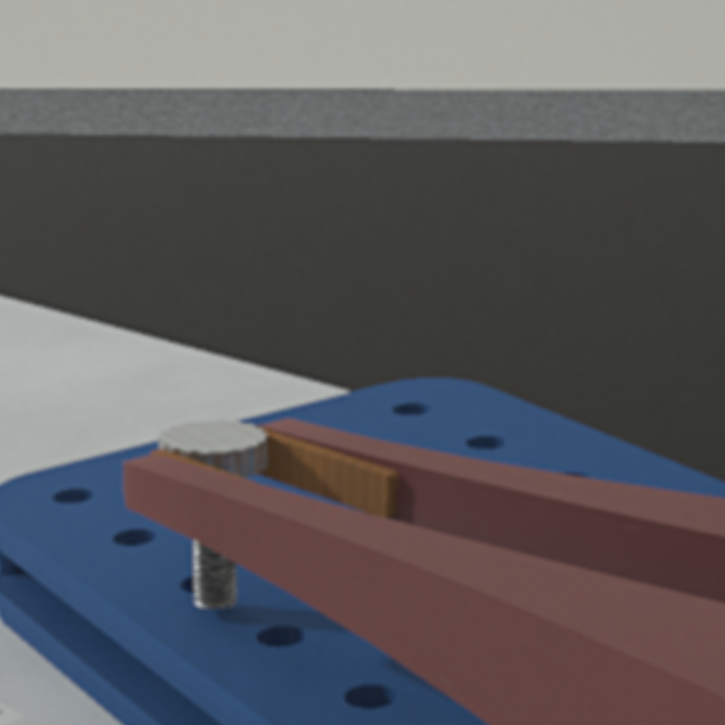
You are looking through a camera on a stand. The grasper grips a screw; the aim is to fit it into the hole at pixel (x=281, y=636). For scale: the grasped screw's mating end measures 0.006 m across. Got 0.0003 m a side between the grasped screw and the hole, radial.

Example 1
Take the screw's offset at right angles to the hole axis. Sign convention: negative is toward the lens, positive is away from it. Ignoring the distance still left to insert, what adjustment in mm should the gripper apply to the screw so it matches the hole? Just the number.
-9.0
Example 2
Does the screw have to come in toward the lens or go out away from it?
in
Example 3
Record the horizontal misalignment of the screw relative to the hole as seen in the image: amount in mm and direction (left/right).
8.6 mm left
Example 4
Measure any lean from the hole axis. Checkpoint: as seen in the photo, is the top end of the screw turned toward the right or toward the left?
right
